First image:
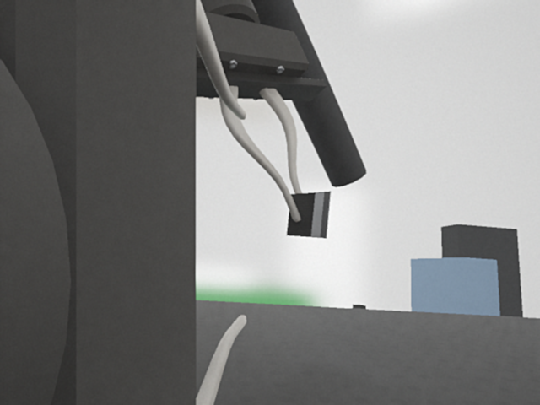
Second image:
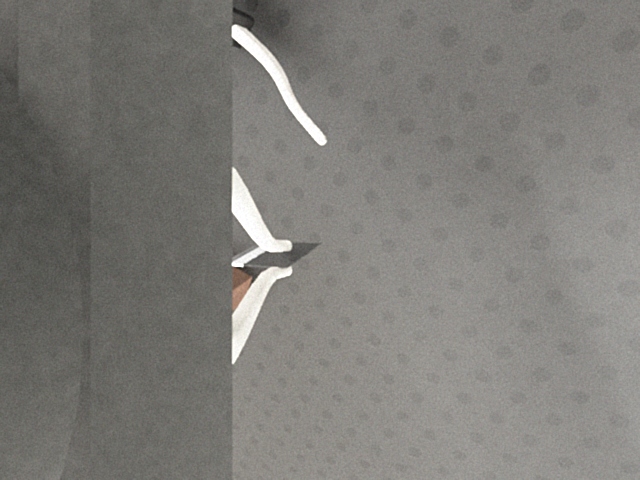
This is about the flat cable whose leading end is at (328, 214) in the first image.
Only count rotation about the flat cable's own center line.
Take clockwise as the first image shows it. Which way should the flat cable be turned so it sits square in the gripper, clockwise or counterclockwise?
counterclockwise

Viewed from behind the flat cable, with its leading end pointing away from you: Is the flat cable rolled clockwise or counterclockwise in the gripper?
counterclockwise

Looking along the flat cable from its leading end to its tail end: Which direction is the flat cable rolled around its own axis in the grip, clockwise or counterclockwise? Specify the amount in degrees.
clockwise, 20 degrees
